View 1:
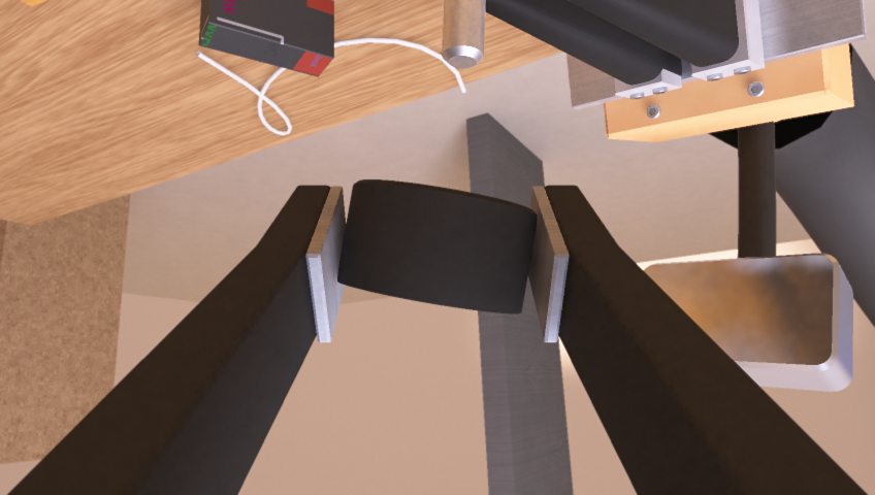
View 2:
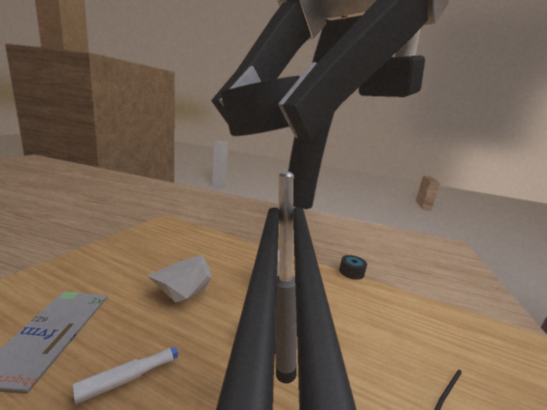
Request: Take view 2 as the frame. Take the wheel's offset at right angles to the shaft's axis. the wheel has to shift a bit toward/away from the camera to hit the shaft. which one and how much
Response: away, 6.0 mm
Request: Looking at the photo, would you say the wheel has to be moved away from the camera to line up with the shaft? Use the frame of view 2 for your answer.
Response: Yes
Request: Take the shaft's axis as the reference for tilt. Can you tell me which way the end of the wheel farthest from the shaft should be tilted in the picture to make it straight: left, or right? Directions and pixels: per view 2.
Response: Right
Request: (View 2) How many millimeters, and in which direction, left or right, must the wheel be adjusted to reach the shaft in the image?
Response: 8.3 mm, right
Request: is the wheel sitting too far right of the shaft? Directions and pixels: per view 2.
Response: no
